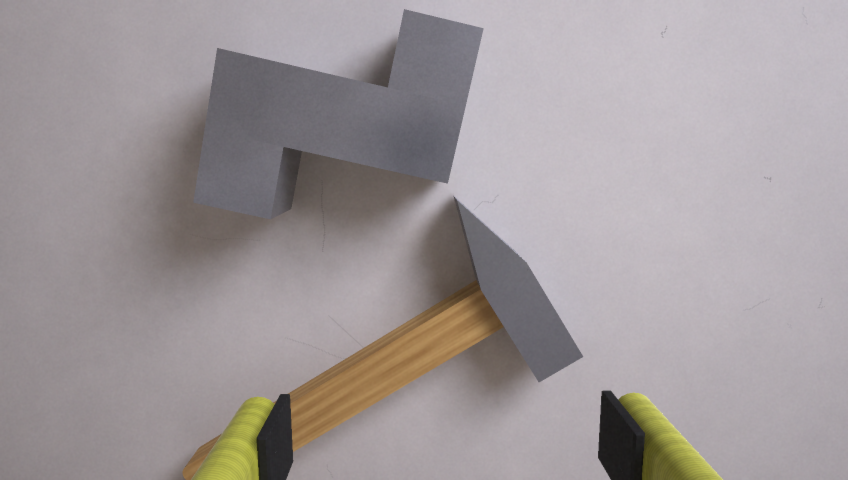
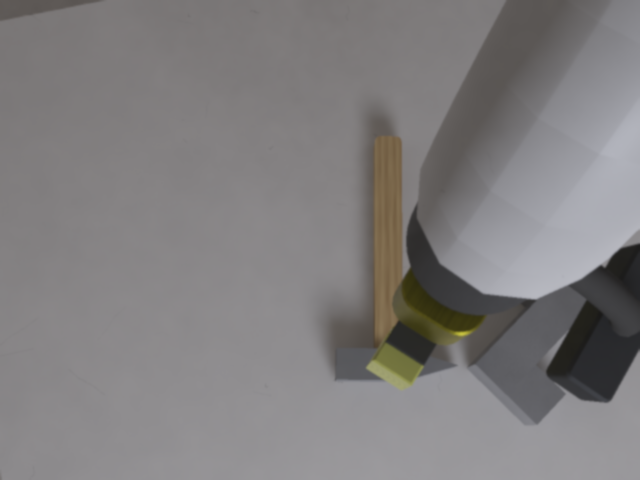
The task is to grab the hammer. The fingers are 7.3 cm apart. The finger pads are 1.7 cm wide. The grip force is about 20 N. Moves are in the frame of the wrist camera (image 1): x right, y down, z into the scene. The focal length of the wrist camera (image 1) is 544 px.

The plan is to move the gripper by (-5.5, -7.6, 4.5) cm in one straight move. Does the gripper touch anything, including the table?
No.
